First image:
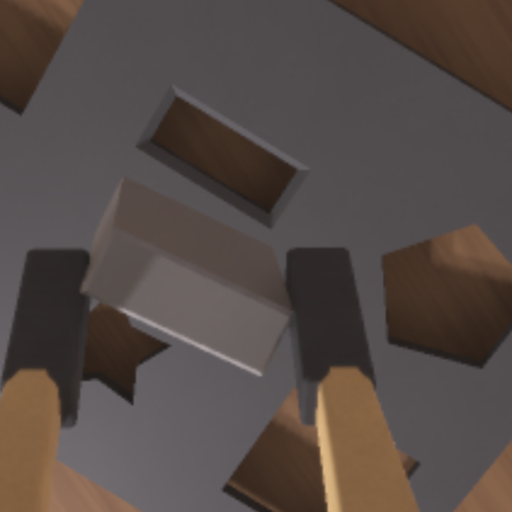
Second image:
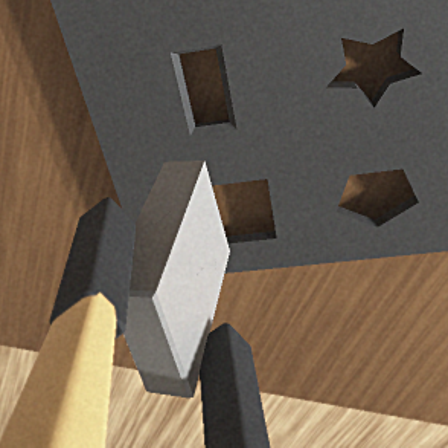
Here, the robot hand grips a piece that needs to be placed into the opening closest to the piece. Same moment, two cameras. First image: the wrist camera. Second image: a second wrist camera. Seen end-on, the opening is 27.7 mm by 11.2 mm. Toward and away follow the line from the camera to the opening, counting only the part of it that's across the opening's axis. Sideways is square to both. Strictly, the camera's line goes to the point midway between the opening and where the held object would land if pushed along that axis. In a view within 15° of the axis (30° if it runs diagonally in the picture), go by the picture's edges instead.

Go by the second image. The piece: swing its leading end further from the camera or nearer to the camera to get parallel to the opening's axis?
nearer
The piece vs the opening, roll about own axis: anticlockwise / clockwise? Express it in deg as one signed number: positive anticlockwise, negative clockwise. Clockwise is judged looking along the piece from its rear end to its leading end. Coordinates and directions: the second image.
4
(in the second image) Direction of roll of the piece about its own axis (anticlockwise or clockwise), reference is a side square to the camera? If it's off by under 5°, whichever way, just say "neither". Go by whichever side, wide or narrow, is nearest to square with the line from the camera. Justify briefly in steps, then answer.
Across its leading end, its midline runs from (182, 205) to (215, 205)
Square to the camera, that would run from (182, 198) to (215, 212)
So it's rolled about 28° anticlockwise
Final answer: anticlockwise
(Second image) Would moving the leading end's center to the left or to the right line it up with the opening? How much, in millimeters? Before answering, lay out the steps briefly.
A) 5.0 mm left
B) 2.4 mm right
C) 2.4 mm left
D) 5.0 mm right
Leading end at (198, 205), opening at (205, 92)
Gap along the axis ≈ 44.8 mm
Pushed straight in, it lands at (197, 93)
Its miss has a component of 7.9 px to the left
Scale that way ≈ 3.28 px/mm
Offset = 7.9 / 3.28 = 2.4 mm
Final answer: B
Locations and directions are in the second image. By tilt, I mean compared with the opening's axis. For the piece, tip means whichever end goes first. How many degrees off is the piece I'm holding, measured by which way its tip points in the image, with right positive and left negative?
14°
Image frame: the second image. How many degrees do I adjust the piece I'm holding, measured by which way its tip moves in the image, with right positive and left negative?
-14°
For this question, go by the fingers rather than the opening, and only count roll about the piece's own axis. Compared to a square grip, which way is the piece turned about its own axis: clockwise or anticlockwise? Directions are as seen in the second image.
clockwise
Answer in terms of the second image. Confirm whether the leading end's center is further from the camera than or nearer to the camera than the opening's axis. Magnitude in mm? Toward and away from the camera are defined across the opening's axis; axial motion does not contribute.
further, 0.1 mm
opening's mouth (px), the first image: (221, 157)
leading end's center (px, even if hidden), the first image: (184, 237)
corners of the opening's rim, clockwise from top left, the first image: (174, 97), (297, 172), (267, 217), (147, 143)
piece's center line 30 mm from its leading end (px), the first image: (187, 291)
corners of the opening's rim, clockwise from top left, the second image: (178, 57), (216, 51), (230, 125), (195, 130)
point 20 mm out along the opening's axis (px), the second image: (206, 135)
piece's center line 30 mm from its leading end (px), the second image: (158, 320)
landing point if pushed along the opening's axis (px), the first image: (229, 148)
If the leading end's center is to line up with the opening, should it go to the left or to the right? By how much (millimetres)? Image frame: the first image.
left, 0.5 mm
